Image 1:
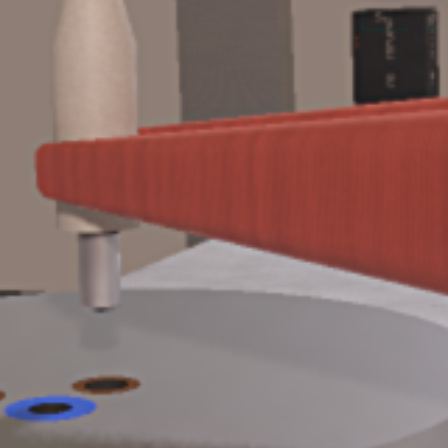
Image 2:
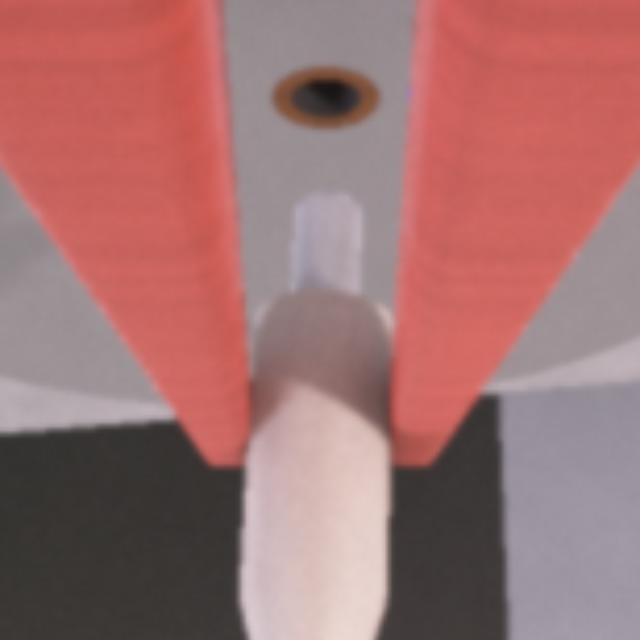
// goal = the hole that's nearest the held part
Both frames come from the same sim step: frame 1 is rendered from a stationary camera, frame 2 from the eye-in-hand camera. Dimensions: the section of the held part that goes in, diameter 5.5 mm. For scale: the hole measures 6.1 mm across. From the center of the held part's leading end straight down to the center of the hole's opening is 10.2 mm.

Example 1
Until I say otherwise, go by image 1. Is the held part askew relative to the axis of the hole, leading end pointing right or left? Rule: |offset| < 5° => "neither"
neither
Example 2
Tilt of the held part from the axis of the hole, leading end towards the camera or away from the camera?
towards
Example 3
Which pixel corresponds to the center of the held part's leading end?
(100, 309)
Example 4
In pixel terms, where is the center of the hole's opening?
(106, 385)
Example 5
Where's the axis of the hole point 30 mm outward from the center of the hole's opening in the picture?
(94, 160)
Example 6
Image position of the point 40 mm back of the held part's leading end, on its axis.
(91, 4)
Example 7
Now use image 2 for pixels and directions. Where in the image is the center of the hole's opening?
(326, 98)
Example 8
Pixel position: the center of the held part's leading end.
(328, 204)
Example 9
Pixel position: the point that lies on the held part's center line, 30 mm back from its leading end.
(315, 541)
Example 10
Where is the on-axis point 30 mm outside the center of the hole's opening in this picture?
(326, 420)
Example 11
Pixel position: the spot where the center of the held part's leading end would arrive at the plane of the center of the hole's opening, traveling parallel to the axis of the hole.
(328, 99)
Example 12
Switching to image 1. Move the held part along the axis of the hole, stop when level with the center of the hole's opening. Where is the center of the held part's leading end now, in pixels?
(104, 385)
